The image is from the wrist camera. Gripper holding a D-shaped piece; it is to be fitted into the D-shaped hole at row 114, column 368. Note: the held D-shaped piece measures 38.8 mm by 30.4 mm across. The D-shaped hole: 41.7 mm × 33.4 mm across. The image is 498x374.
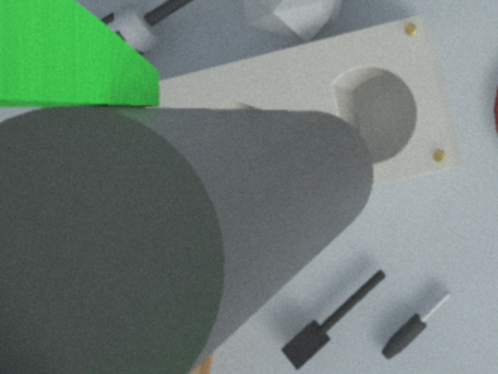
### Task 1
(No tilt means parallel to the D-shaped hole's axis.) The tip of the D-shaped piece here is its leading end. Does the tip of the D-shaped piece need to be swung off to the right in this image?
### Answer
Yes.
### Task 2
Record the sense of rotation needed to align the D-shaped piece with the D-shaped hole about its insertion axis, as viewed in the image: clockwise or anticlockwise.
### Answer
anticlockwise
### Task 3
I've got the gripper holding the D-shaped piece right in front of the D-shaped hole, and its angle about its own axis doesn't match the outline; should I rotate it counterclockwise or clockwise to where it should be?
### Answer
Rotate it 10° counterclockwise.
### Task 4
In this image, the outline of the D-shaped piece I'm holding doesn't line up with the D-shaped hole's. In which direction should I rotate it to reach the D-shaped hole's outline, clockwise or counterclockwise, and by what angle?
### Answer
Counterclockwise, 10°.
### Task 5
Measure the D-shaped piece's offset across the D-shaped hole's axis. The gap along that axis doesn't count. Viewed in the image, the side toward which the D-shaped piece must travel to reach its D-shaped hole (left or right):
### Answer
Left
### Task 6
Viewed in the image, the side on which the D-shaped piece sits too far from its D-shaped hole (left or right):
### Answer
Right
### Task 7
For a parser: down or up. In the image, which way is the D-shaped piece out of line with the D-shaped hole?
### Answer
down
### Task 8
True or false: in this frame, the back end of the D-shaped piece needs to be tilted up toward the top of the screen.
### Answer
True
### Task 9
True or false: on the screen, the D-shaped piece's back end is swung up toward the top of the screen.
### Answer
False
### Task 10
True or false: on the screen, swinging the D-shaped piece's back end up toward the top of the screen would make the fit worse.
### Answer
False
